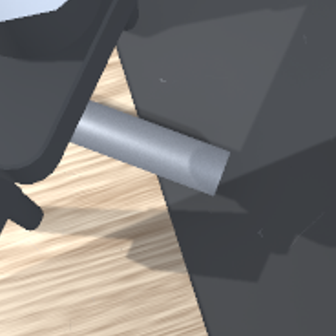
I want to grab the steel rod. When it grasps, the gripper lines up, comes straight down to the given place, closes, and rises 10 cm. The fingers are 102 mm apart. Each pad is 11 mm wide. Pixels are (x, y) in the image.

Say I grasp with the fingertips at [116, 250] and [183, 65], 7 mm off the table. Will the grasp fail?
No
